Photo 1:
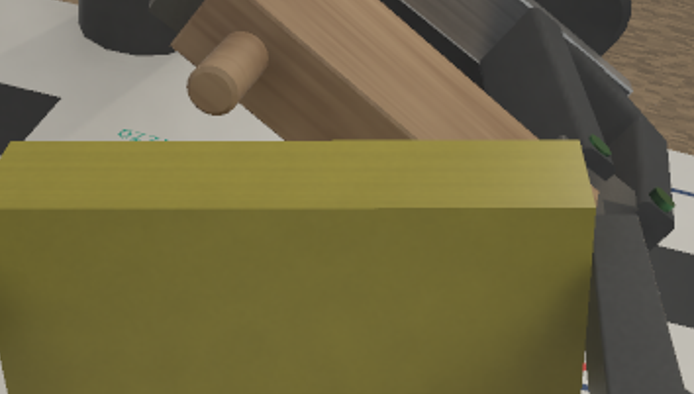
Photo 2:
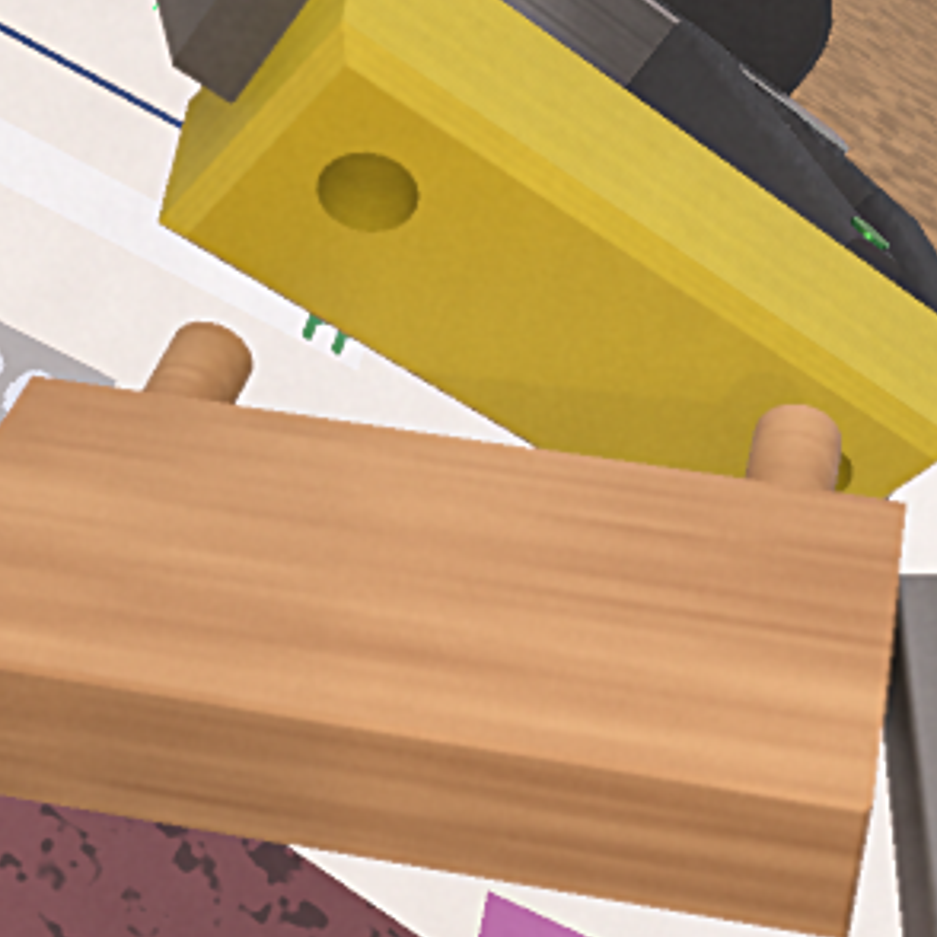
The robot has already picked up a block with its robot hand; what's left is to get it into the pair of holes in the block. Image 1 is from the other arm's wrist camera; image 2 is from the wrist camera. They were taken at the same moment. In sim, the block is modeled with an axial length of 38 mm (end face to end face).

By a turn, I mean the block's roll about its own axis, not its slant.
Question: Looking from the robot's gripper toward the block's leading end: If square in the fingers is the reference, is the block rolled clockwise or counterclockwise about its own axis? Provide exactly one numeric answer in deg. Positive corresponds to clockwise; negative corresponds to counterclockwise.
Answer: 2

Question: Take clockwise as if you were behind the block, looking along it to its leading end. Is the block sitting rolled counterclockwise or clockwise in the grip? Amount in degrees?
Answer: 2 degrees clockwise

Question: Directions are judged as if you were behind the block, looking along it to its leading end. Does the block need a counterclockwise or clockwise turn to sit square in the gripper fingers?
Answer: counterclockwise

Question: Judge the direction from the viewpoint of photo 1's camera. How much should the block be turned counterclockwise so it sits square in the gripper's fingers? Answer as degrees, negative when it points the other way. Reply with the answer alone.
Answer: -2
